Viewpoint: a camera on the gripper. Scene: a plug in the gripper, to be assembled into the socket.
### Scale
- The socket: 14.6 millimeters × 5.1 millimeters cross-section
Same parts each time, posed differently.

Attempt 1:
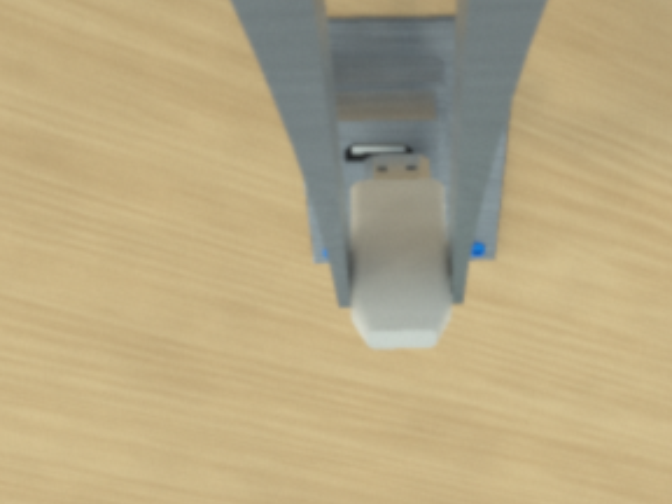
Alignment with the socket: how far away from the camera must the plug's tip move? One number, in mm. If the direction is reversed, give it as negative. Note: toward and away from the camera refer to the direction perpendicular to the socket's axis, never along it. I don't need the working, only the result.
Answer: -1
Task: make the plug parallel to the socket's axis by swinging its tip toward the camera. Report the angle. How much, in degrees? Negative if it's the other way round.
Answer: -7
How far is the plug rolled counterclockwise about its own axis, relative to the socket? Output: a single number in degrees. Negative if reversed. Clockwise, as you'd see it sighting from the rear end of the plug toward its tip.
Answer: 0
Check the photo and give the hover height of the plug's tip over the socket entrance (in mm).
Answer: 2 mm

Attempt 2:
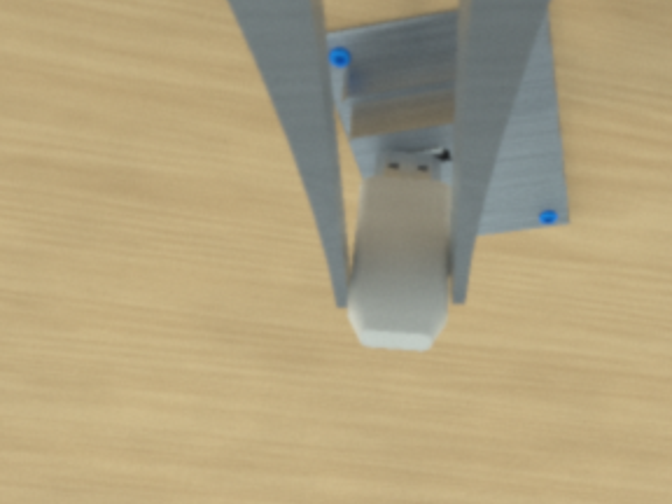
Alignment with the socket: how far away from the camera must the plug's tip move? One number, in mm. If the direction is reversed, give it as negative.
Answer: 0
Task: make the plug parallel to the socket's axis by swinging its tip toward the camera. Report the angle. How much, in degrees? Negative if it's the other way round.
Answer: -1
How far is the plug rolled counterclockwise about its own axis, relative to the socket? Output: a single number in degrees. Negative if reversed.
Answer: -16
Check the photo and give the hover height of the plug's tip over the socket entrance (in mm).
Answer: 0 mm

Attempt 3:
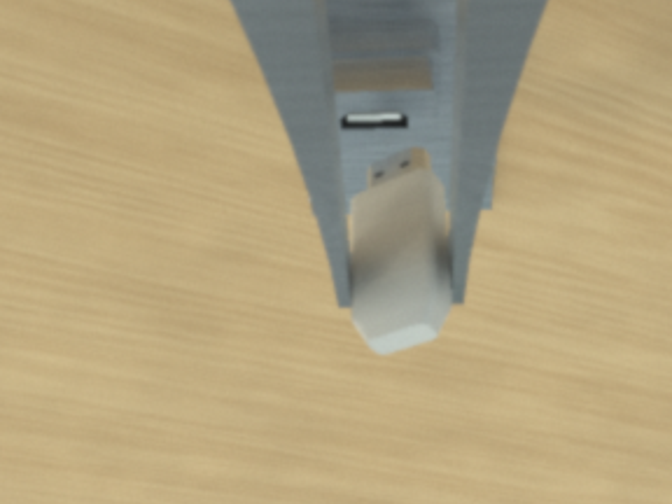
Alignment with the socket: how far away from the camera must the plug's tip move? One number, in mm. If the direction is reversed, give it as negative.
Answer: -3
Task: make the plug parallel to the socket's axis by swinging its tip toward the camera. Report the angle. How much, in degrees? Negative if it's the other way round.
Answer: 0
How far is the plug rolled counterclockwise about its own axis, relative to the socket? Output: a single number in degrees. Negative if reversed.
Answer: +28
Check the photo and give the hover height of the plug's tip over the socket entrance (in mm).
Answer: 9 mm

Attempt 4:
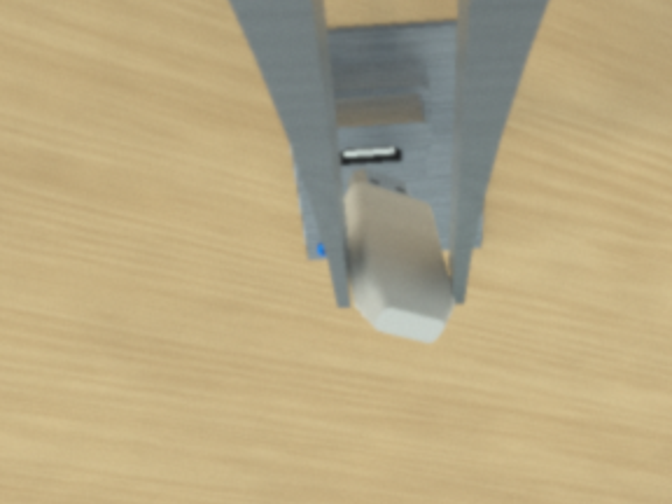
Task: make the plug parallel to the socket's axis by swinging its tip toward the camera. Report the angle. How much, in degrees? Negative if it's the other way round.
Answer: +6
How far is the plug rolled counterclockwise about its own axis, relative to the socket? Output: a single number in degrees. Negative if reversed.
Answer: -28
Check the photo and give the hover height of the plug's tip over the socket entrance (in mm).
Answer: 9 mm
